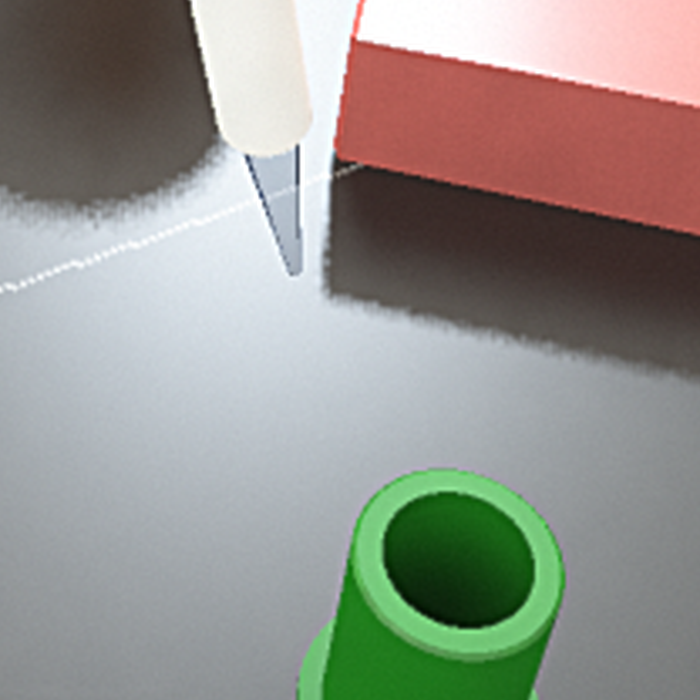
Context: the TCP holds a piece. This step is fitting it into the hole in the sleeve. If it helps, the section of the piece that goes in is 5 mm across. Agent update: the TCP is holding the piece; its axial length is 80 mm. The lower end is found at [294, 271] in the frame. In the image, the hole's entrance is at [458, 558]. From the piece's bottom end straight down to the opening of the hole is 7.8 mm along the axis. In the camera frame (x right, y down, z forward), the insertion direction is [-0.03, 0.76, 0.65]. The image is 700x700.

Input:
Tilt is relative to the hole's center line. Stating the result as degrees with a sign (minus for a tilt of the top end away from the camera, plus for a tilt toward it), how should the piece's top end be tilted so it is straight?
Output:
-11°

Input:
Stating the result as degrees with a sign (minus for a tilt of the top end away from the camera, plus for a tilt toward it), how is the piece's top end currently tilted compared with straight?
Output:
+11°

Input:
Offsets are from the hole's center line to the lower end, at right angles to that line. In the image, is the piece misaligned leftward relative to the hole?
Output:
Yes

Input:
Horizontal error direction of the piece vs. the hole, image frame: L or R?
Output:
L

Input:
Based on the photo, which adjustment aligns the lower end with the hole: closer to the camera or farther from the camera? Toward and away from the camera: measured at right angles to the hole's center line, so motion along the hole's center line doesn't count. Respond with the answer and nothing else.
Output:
closer

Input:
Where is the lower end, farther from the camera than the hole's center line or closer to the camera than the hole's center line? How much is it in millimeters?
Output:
farther, 17.7 mm

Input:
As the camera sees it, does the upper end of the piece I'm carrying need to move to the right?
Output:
Yes

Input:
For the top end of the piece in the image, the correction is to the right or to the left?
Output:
right

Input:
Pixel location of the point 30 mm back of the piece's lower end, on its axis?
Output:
[255, 61]

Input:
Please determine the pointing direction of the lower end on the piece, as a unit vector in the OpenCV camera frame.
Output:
[0.17, 0.65, 0.74]

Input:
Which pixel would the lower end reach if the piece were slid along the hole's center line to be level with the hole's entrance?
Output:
[285, 328]

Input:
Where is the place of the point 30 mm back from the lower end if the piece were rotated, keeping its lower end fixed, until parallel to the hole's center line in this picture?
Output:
[333, 15]
